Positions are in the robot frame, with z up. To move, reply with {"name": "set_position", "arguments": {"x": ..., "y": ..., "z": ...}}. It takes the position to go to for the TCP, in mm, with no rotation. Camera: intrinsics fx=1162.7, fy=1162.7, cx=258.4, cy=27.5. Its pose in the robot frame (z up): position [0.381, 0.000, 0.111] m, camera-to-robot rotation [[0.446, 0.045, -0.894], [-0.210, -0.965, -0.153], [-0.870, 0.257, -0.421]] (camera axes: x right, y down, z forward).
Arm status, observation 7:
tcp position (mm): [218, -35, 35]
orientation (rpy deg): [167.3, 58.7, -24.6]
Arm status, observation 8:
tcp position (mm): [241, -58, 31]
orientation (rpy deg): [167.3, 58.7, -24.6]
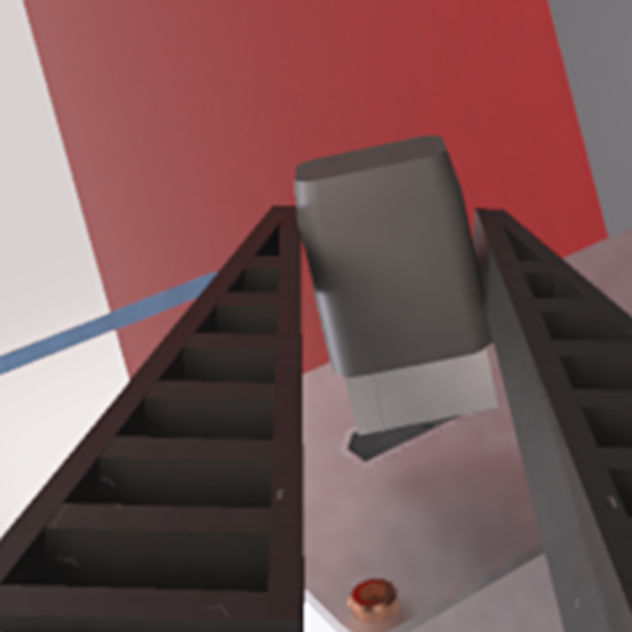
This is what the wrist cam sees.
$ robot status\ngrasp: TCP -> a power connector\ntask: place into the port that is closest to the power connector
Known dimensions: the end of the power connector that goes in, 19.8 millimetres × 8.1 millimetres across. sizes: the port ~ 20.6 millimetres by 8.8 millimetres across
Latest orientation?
[167.3, 58.7, -24.6]

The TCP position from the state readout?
[241, -58, 31]

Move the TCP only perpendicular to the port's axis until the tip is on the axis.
{"name": "set_position", "arguments": {"x": 231, "y": -58, "z": 29}}

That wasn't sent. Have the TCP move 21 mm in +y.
{"name": "set_position", "arguments": {"x": 241, "y": -37, "z": 31}}
